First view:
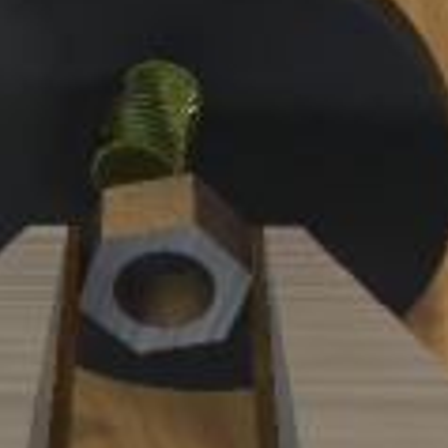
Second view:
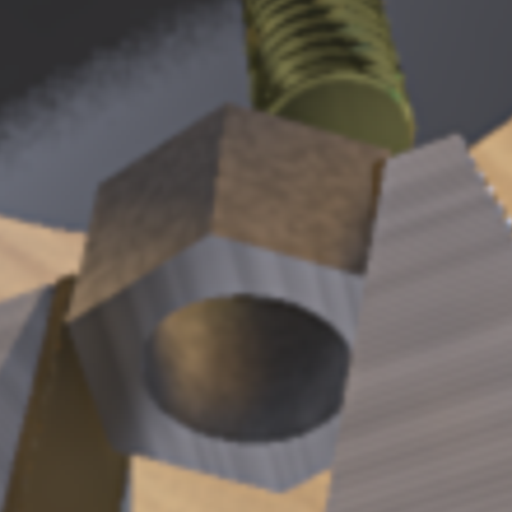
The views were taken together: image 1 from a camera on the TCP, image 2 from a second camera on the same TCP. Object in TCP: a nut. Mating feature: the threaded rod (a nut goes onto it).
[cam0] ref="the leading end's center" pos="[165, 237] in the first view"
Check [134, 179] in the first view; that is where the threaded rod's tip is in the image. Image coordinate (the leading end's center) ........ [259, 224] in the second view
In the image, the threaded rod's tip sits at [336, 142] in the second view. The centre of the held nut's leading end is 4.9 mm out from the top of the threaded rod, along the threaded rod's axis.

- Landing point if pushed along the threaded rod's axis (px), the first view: [174, 203]
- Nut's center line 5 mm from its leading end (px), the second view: [251, 329]
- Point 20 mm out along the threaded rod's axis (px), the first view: [86, 335]

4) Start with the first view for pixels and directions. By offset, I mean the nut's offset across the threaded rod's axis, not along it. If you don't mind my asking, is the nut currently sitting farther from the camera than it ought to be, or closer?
farther

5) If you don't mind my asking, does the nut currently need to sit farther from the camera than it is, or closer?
closer
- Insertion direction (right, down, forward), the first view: [0.17, -0.64, 0.75]

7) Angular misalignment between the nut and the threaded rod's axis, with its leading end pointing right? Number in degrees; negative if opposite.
-9

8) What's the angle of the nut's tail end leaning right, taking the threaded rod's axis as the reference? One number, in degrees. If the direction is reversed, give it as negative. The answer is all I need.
9
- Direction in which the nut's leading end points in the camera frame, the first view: [0.00, -0.65, 0.76]
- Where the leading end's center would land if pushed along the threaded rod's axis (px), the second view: [251, 144]

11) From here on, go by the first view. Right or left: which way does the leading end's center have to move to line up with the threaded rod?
Left

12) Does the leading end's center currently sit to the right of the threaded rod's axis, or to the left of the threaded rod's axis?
Right

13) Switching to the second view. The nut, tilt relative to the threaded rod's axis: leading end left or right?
Right

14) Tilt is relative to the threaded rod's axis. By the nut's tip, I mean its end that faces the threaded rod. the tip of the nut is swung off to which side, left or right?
right

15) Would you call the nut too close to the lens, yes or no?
Yes
